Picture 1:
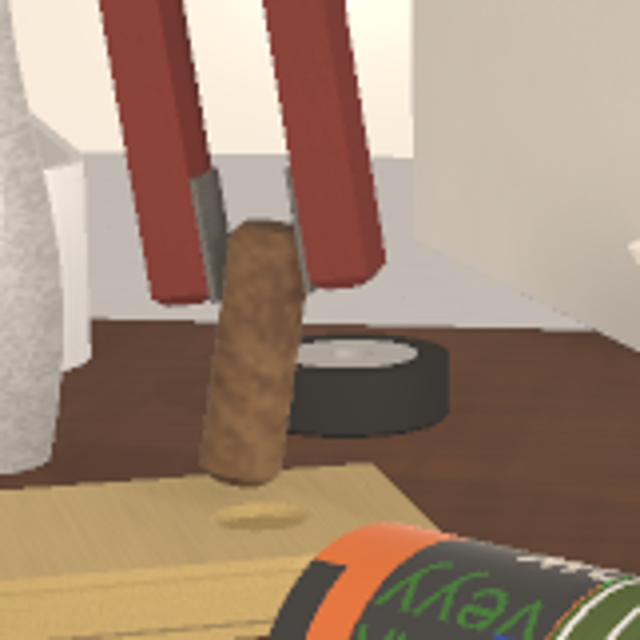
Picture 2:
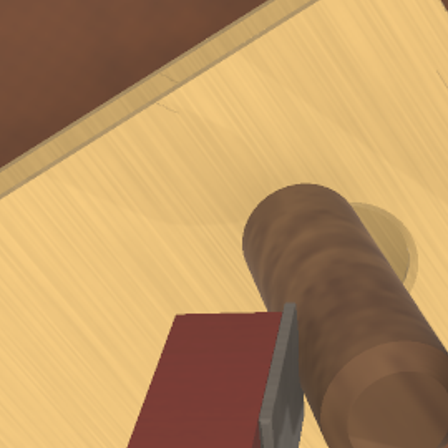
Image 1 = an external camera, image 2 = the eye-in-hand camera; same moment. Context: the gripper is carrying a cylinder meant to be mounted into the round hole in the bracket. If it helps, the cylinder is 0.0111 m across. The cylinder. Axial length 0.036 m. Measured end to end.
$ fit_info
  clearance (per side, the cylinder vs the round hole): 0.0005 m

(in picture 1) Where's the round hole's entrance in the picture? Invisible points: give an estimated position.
(260, 516)

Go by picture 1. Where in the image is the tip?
(238, 478)

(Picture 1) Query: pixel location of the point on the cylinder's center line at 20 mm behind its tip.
(258, 338)

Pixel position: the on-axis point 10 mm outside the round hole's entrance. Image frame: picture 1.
(259, 444)

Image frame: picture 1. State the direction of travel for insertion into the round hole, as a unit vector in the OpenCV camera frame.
[-0.01, 0.97, 0.23]

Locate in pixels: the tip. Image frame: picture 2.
(298, 232)

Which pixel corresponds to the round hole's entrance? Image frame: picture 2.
(349, 266)

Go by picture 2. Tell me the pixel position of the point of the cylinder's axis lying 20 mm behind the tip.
(348, 325)

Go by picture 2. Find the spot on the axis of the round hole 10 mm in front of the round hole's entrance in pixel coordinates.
(358, 312)

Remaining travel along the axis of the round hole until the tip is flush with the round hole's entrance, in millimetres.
4 mm

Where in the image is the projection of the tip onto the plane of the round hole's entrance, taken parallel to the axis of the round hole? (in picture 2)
(296, 217)

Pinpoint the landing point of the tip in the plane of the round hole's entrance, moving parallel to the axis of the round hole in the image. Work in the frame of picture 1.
(239, 504)

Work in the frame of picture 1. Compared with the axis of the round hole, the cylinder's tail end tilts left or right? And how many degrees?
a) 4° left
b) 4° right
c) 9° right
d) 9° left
c

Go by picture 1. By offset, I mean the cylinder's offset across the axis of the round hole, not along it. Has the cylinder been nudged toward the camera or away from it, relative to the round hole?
Away from it

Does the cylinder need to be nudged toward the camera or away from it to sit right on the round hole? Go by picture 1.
Toward it

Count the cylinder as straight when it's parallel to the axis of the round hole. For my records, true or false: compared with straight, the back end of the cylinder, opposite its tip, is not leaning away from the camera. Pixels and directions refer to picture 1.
True

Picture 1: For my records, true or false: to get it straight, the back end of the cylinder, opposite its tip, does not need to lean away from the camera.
False
